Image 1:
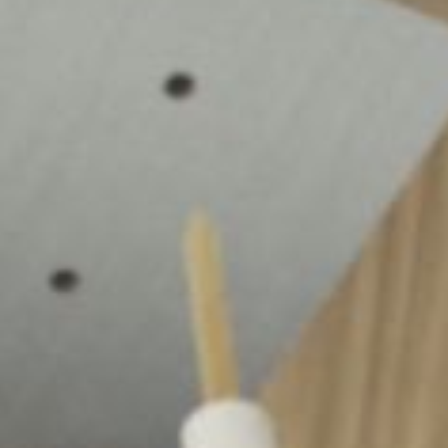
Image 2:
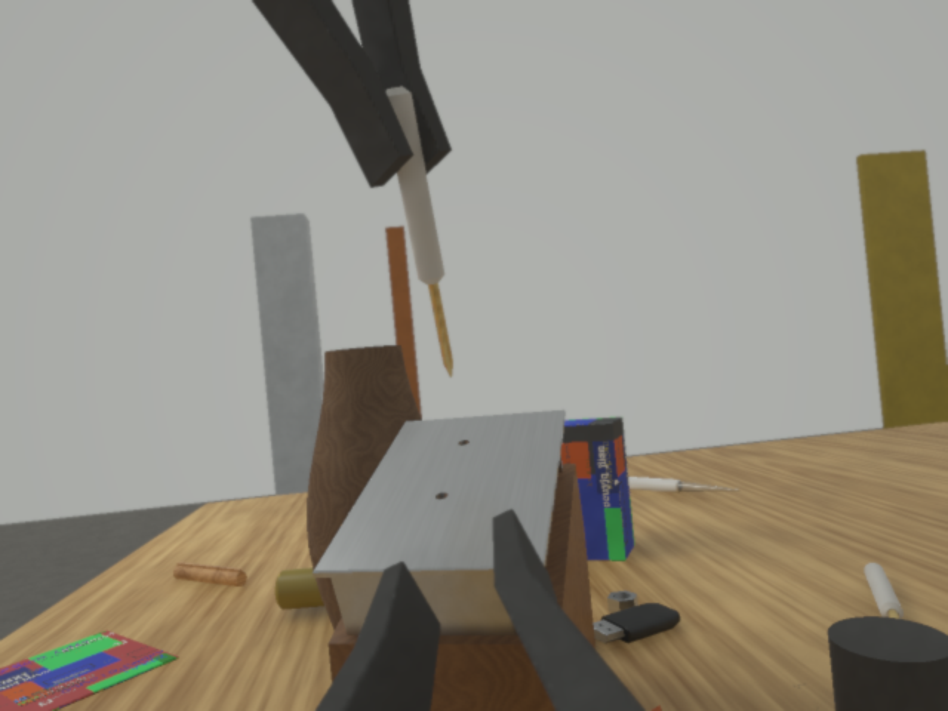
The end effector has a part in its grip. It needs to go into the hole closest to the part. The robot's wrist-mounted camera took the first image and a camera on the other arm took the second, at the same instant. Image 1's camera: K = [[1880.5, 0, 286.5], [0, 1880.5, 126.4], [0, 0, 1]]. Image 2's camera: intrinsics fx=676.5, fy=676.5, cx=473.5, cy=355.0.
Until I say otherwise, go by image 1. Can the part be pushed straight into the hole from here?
Yes. It's lined up and straight, so push it straight in.
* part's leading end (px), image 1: (197, 210)
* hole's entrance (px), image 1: (179, 86)
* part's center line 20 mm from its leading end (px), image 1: (213, 332)
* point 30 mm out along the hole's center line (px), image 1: (201, 245)
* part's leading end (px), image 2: (451, 377)
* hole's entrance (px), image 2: (463, 442)
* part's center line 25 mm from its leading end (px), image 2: (437, 304)
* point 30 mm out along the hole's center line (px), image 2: (447, 360)
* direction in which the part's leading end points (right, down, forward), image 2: [0.17, 0.93, 0.33]
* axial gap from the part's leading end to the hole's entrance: 24.0 mm
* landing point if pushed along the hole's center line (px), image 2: (463, 442)
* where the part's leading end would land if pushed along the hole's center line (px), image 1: (180, 85)
